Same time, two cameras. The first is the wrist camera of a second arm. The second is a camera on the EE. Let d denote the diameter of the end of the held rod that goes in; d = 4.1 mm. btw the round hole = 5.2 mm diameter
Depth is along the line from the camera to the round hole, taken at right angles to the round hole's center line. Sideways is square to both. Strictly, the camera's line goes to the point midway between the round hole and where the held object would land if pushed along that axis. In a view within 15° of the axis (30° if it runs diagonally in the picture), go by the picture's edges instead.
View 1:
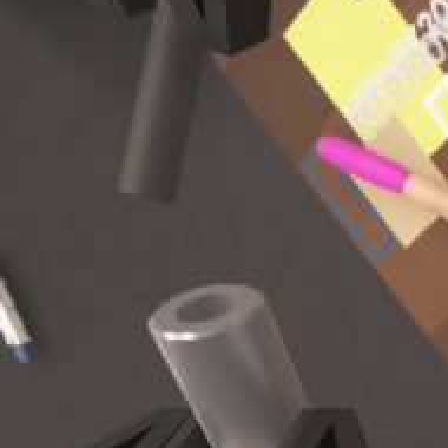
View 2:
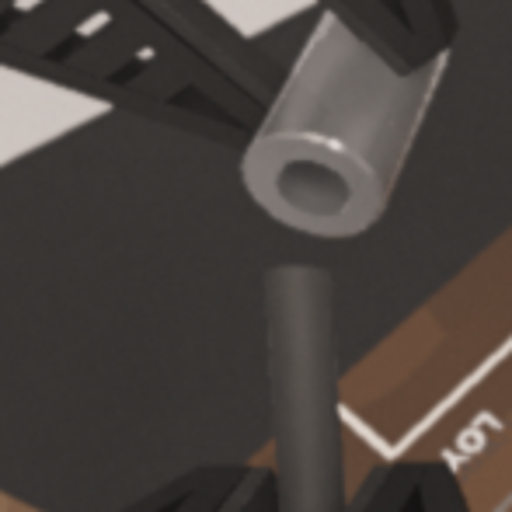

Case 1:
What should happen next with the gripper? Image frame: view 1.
Tilt the held rod's tail end 32 deg left and 19 deg toward the camera, pivoting on its tip. Shift the held rod 1 mm right and 2 mm toward the camera. Then guide it straight in.
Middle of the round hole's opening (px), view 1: (206, 307)
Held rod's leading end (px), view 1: (147, 197)
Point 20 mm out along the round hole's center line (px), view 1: (106, 93)
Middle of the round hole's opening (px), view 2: (313, 188)
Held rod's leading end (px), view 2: (298, 274)
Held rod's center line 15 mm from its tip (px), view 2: (311, 479)
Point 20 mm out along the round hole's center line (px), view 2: (228, 361)
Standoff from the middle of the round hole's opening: 11 mm
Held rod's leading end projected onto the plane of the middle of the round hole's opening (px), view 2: (338, 189)
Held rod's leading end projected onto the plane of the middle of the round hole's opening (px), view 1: (196, 302)
